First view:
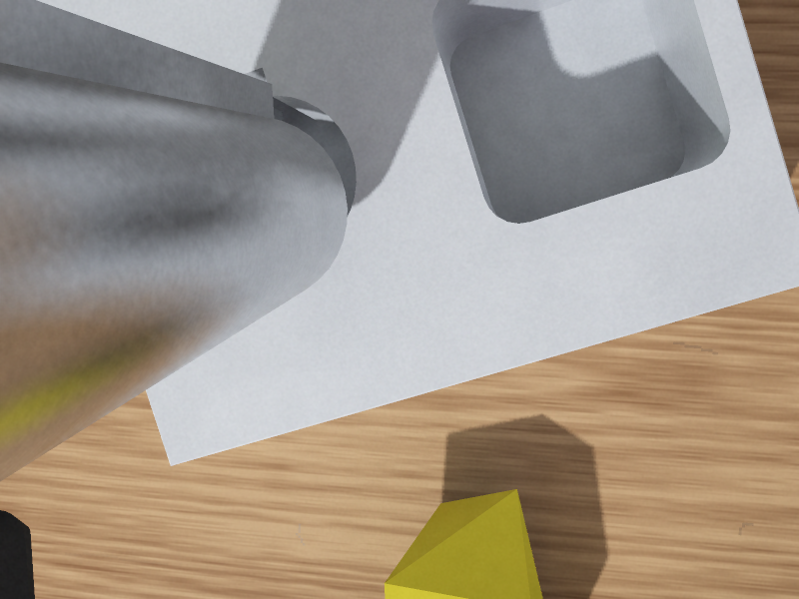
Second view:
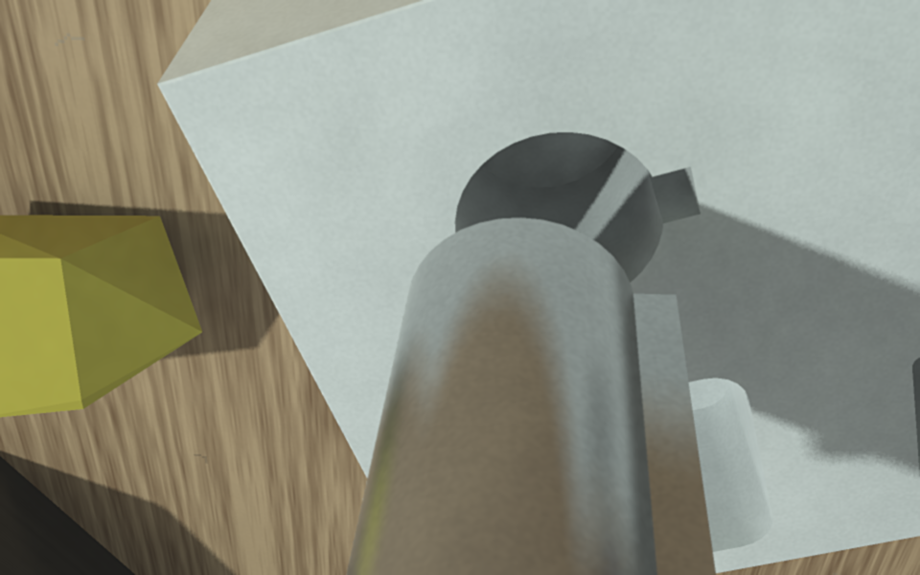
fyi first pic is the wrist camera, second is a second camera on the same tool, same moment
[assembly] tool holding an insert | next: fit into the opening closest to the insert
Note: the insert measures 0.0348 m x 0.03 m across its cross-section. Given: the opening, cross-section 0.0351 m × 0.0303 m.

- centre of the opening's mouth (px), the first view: (275, 179)
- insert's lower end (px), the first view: (256, 211)
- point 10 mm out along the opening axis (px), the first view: (258, 175)
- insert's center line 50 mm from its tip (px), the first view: (109, 237)
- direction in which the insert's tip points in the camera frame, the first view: [0.12, -0.16, 0.98]
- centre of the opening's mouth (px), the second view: (558, 226)
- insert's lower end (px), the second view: (520, 313)
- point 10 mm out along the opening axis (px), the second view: (563, 264)
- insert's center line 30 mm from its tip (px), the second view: (508, 487)
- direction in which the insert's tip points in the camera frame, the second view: [0.09, -0.59, 0.80]
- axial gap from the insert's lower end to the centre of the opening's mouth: 18.2 mm
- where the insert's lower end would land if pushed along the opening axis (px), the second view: (515, 239)
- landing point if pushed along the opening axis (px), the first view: (287, 213)
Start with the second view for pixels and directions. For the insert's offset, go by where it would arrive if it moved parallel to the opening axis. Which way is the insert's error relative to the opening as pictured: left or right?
Left
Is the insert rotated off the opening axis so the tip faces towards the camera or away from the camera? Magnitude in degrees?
towards, 1°
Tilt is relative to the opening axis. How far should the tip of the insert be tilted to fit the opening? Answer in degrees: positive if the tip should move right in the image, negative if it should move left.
-5°
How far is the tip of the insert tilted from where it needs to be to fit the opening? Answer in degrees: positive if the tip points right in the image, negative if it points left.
+5°
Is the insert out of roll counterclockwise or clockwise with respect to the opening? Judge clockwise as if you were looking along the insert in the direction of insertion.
clockwise
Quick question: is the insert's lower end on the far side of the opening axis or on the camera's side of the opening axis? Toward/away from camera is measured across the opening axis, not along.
far side
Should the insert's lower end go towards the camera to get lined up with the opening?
yes
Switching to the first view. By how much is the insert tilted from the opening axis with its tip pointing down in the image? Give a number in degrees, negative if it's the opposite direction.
-4
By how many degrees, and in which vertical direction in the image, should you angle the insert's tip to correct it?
4° down
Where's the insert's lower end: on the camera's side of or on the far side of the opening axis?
camera's side
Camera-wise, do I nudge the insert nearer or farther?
farther
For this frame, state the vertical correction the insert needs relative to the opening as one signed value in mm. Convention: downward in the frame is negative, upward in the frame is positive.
+5.8 mm
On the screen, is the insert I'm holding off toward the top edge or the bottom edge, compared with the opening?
bottom
